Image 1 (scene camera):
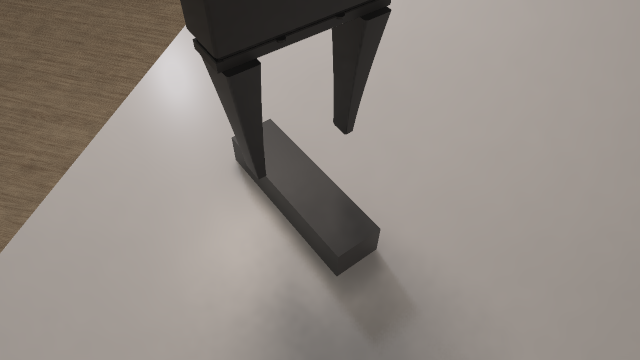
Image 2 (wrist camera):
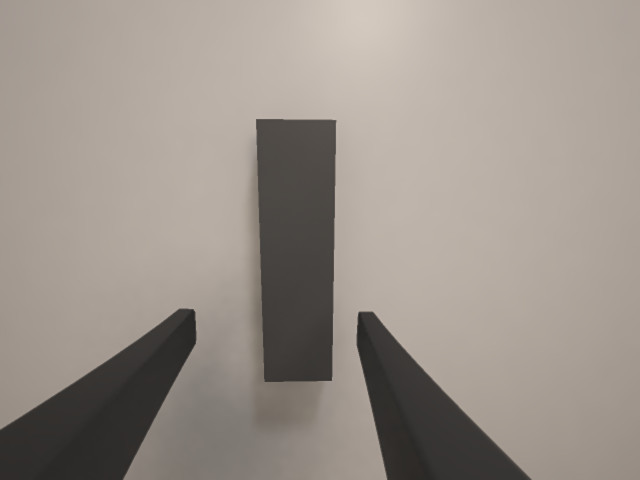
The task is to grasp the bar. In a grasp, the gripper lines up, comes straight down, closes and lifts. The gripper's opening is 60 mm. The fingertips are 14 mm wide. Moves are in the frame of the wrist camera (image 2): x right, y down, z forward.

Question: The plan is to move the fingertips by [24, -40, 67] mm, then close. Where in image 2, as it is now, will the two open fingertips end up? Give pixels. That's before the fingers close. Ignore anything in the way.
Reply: [280, 225] and [386, 228]

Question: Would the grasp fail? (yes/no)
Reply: yes

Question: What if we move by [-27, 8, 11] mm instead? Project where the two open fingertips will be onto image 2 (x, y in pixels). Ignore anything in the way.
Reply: [138, 340] and [289, 342]

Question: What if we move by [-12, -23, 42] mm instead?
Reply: [200, 257] and [323, 259]

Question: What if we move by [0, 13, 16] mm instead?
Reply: [209, 348] and [353, 349]

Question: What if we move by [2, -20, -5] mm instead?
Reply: [197, 273] and [364, 276]

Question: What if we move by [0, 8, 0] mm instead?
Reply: [195, 346] and [357, 348]

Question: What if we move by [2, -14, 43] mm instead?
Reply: [231, 275] and [353, 277]

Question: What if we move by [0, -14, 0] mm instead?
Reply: [195, 286] and [357, 289]
